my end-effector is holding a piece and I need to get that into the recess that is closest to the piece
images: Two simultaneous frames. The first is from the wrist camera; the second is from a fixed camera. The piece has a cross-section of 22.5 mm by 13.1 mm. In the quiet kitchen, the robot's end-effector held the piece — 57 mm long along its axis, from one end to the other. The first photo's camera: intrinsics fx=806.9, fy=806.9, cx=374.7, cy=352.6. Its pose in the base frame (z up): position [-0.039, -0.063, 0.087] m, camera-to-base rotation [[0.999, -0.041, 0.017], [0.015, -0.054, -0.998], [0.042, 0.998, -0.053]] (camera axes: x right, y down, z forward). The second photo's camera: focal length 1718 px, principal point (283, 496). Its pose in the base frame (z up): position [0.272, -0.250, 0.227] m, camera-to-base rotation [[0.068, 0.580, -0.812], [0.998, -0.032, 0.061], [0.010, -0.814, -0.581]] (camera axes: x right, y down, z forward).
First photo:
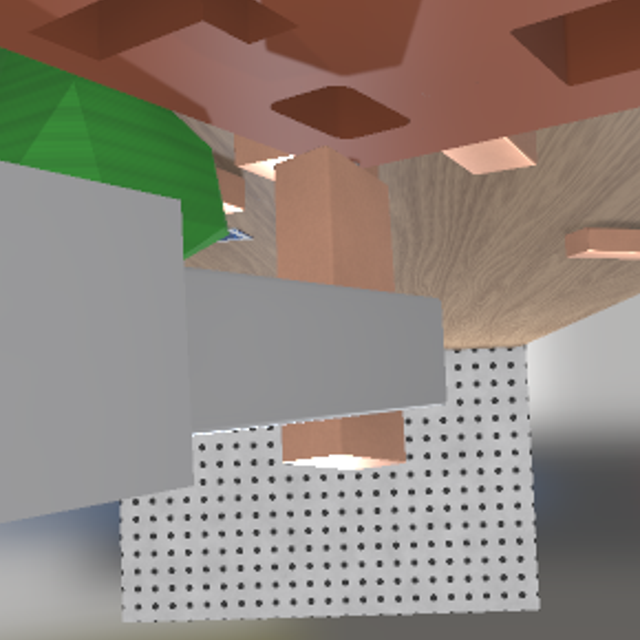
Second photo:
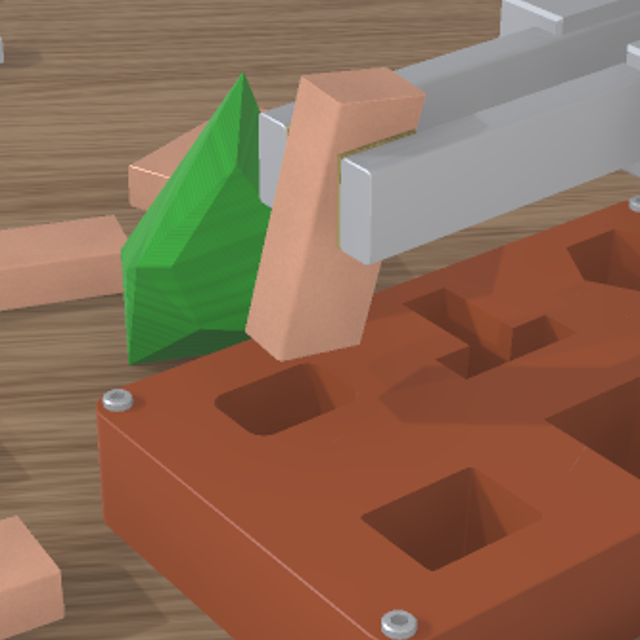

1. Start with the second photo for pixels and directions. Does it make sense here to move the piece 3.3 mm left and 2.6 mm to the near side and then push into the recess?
No. Swing the piece's rear end 11.0 degrees left, pivoting on its leading end. Then make that move, and push it straight in.
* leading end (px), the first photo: (333, 175)
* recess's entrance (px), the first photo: (342, 114)
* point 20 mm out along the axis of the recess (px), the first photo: (346, 210)
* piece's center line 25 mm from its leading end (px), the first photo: (338, 294)
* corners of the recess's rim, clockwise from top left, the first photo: (261, 105), (341, 82), (417, 123), (343, 141)
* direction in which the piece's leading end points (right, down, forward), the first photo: [-0.06, -0.97, 0.24]
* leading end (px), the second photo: (302, 337)
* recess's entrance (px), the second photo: (286, 398)
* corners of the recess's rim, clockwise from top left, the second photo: (206, 400), (311, 359), (366, 396), (259, 440)
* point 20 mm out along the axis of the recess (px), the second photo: (287, 317)
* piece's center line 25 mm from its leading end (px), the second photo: (328, 233)
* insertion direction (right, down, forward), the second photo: [-0.01, 0.81, 0.58]
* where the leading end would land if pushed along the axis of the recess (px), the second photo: (301, 392)
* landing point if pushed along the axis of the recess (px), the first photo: (330, 109)
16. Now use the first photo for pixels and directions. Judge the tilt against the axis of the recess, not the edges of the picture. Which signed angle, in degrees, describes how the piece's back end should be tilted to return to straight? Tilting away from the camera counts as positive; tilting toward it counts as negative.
+11.0°
